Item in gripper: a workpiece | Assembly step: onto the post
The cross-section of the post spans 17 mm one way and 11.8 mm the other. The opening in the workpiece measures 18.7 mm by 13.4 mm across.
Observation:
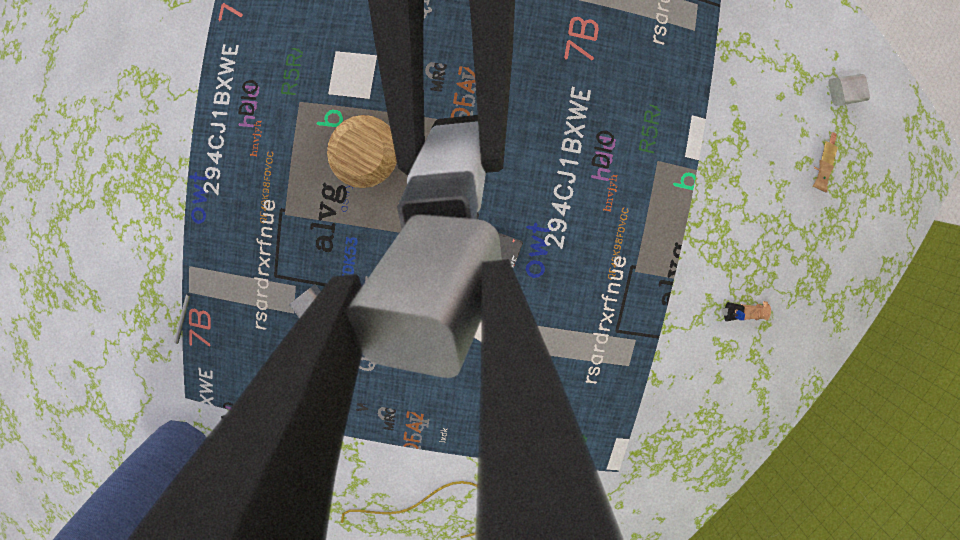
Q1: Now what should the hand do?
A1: Swing the workpiece's tail end 11° right and 11° closer to the camera, pivoting on its leading end. Shift the workpiece 6 mm left and 3 mm closer to the camera. Then guide it straight on.
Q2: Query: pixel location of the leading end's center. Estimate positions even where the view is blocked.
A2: (454, 247)
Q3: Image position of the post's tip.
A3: (435, 221)
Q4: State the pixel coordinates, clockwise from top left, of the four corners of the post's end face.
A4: (395, 201), (468, 195), (474, 240), (405, 245)
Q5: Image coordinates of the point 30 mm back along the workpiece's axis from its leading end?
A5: (403, 340)
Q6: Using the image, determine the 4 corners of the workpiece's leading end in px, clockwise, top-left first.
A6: (404, 212), (497, 220), (504, 280), (417, 270)
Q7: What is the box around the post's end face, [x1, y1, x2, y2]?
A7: [395, 195, 474, 245]
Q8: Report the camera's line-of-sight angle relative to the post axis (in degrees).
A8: 29°
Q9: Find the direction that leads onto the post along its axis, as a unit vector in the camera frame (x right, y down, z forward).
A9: [0.06, -0.54, 0.84]
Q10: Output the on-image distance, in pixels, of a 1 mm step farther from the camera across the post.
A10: 3.7
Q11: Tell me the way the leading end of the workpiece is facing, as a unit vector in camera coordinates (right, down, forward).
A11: [0.30, -0.63, 0.72]
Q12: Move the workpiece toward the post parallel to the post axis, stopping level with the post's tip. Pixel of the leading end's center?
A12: (456, 239)
